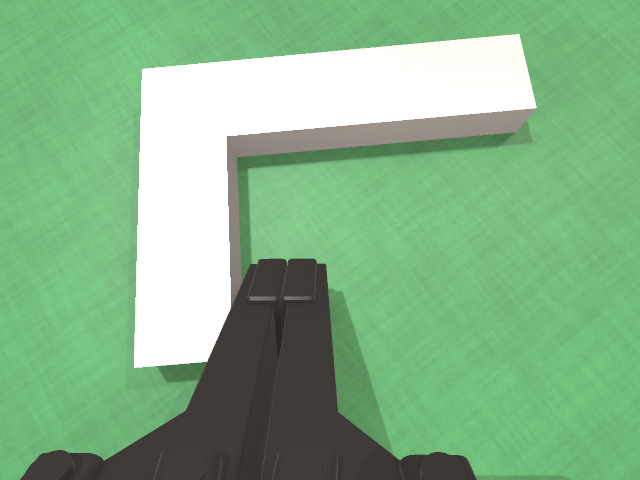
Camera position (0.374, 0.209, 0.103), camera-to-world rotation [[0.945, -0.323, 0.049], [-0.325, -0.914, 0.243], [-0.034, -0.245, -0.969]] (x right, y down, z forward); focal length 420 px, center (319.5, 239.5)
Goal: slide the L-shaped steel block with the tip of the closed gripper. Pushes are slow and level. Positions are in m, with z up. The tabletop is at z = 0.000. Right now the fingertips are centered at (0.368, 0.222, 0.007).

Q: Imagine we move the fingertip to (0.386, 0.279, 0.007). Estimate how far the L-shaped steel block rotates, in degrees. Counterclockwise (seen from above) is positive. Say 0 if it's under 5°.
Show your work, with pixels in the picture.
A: The push goes from (290, 299) to (289, 72).
In the picture, it goes mostly up.
The center of mass is at (286, 150).
The push's line passes through the center of mass.
Pushing up, through the center of mass, slides it with almost no turn.
Answer: 0

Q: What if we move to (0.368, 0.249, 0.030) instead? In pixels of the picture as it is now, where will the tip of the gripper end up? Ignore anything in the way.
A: (233, 150)
